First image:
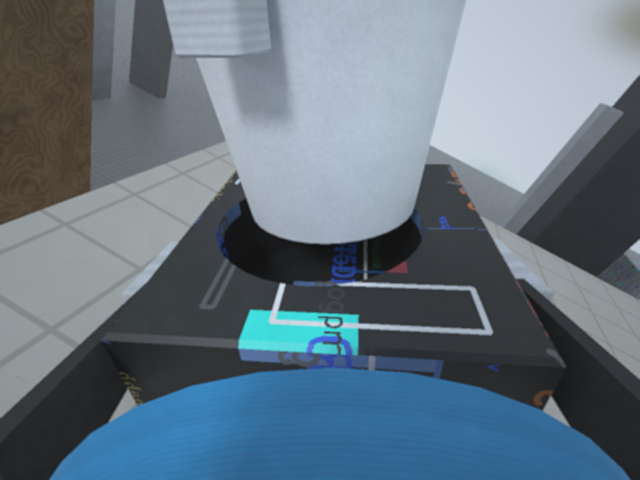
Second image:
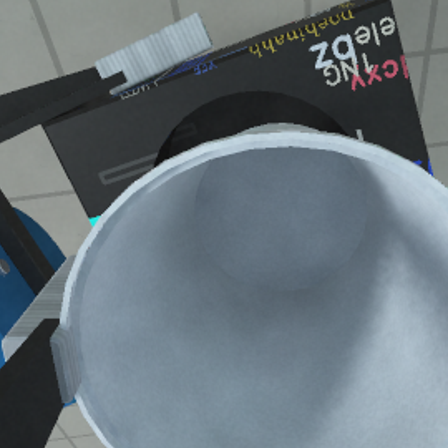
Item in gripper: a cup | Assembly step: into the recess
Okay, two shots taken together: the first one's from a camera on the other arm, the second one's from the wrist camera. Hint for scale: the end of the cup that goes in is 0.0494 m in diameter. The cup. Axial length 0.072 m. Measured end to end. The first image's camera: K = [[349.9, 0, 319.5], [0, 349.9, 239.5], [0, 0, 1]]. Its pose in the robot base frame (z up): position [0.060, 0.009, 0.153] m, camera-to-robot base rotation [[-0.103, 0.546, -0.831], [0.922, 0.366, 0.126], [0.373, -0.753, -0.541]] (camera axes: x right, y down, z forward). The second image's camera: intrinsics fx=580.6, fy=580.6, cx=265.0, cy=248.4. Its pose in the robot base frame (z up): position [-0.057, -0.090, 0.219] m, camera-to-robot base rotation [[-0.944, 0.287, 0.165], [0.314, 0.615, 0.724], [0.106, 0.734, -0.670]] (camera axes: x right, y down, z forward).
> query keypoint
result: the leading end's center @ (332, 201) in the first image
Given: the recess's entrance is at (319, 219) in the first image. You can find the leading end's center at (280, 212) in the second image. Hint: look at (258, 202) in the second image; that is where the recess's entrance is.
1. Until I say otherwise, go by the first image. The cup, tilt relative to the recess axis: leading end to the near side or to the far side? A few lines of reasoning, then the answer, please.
If it were straight, the cup would be seen about 63° from end-on
It's seen about 65° from end-on
Its back end leans 65 - 63 = 2° to the far side, so its leading end points to the near side
Answer: Near side

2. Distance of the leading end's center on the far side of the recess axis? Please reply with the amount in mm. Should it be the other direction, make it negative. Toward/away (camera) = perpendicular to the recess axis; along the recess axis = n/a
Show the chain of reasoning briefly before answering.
The first image: leading end at (332, 201), recess at (319, 219)
The second image: leading end at (280, 212), recess at (258, 202)
Let g be the gap along the axis, d the offset away from the first image's camera, and s the offset to the right in the first image
s ≈ 4.1 mm
In the first image it looks 5.6 mm out along the axis: 0.87 g + 0.5 d - 0.01 s = 5.6
In the second image it looks 6.4 mm across the axis (right is positive): 0.85 d + 0.53 s = 6.4
Solving: g = 3.6 mm, d = 5.0 mm
Answer: 5.0

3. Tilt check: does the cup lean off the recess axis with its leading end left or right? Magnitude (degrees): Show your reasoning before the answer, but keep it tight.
Leading end at (332, 201)
50 mm back along its center line: (322, 9)
If it were straight, that would be at (328, 9)
The difference has a component of 5.7 px left
At about 4.25 px/mm, that's 5.7 / 4.25 = 1.3 mm
Its back end leans asin(1.3 / 50) = 1° that way, so its leading end points right
Answer: Right, 1°
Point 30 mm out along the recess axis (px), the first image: (315, 119)
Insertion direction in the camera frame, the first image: [0.04, 0.84, 0.55]
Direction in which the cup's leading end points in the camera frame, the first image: [0.06, 0.85, 0.52]
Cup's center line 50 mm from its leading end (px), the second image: (283, 295)
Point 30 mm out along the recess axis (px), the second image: (253, 247)
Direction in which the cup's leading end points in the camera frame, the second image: [0.01, -0.38, 0.92]
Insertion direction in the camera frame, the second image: [0.03, -0.42, 0.91]
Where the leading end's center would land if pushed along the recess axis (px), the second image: (280, 208)
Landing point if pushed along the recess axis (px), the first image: (332, 211)
